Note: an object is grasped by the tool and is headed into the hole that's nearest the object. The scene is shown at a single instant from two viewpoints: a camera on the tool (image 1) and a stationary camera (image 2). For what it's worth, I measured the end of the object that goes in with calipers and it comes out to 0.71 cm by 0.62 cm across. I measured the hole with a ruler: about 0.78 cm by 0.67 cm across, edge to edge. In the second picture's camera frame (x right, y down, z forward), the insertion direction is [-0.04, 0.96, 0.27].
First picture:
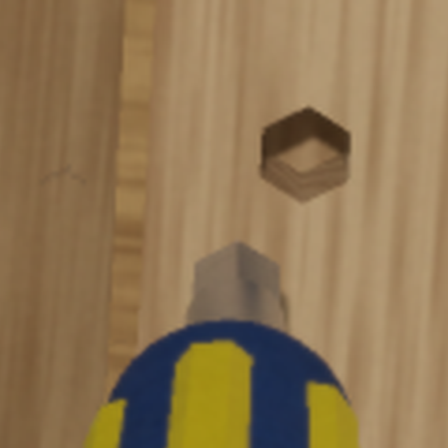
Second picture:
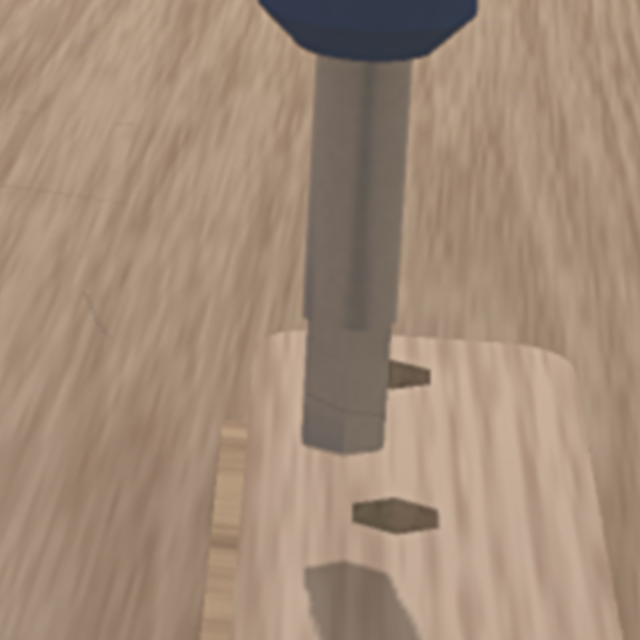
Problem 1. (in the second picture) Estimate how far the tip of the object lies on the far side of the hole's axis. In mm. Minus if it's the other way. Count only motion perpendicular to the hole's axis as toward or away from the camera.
-7.9
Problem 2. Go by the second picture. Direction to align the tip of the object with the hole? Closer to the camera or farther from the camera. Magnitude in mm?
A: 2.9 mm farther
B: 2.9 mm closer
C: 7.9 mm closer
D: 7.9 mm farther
D
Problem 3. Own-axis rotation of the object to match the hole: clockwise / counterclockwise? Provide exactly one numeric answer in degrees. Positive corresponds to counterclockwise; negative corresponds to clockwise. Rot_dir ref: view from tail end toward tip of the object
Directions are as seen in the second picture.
-1
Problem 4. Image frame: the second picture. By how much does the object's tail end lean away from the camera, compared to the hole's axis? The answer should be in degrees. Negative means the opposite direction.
+1
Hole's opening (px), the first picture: (305, 155)
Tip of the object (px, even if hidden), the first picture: (236, 284)
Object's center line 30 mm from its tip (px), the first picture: (229, 421)
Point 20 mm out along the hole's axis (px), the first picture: (308, 233)
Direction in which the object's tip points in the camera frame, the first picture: [0.02, -0.29, 0.96]
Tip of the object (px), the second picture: (341, 442)
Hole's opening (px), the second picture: (395, 515)
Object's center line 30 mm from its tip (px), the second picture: (364, 54)
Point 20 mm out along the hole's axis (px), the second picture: (412, 271)
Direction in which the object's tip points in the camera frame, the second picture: [-0.03, 0.97, 0.24]
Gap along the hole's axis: 8.7 mm
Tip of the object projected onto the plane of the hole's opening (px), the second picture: (334, 550)
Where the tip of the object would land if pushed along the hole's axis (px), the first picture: (237, 248)
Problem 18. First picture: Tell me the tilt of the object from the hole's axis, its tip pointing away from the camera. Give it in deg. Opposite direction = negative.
+1
